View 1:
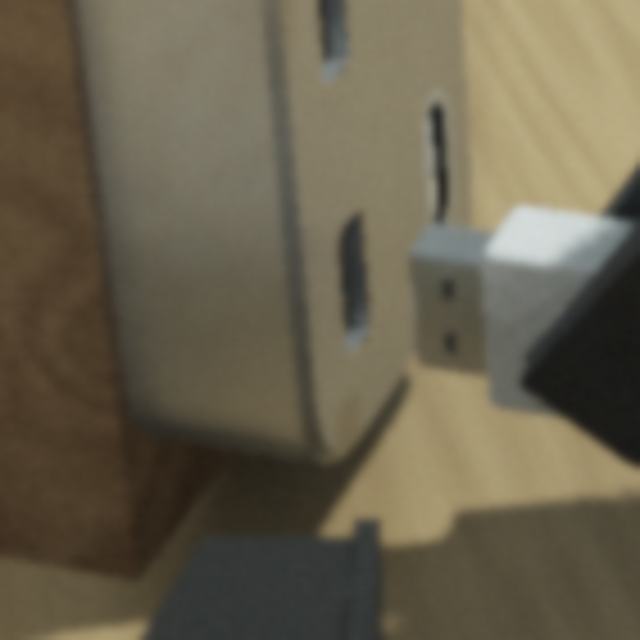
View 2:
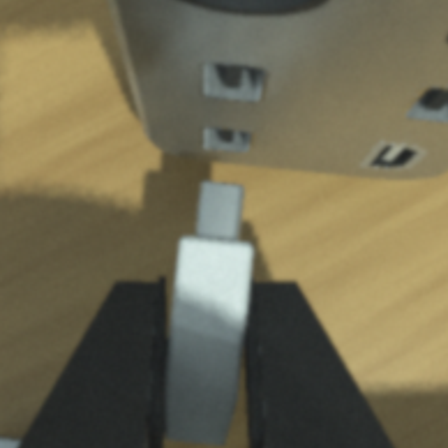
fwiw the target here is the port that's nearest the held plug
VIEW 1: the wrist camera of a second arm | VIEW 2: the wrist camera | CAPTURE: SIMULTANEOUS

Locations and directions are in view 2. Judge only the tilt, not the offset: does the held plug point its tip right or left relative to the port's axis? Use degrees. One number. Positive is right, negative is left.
0

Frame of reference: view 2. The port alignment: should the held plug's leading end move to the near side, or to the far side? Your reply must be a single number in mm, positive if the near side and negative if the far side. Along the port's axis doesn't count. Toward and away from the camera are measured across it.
0

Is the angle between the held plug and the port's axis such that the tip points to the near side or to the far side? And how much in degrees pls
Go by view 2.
0°

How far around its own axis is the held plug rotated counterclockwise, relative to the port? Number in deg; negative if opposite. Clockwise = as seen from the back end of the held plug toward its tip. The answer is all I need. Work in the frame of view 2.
0
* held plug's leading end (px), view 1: (423, 294)
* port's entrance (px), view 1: (354, 283)
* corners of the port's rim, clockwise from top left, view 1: (361, 204), (370, 327), (346, 362), (336, 237)
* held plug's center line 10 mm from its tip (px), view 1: (527, 310)
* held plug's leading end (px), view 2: (222, 190)
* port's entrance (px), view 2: (227, 140)
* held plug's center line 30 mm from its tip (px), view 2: (198, 416)
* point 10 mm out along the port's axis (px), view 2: (220, 213)
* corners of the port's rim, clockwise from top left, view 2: (204, 126), (252, 131), (248, 152), (204, 148)
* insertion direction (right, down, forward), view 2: [0.10, -0.99, 0.13]
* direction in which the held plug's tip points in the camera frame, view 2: [0.11, -0.99, 0.13]
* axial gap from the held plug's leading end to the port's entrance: 7 mm
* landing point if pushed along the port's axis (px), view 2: (227, 140)
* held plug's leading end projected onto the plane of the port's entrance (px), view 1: (354, 284)
